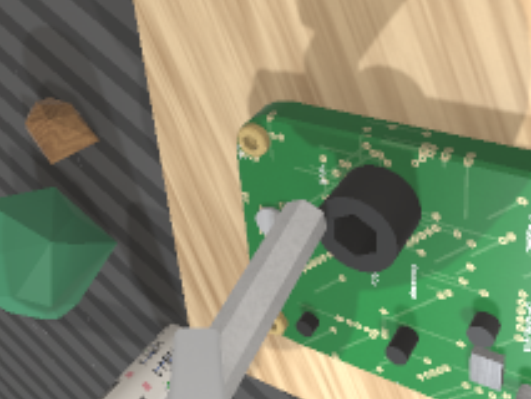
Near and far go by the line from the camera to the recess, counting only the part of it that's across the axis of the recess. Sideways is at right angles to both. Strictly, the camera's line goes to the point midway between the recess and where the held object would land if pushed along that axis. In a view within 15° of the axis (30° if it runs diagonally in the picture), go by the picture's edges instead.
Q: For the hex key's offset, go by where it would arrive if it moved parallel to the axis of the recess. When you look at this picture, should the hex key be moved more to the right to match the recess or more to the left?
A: right
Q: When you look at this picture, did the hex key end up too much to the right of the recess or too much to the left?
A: left
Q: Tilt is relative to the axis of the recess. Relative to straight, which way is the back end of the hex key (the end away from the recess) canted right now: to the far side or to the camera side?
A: Far side
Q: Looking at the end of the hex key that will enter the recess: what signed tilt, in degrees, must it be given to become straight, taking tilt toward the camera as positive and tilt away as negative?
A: -10°
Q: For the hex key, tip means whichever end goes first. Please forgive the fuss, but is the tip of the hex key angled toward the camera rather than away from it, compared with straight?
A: Yes
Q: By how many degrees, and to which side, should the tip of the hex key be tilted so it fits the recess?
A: 8° to the right
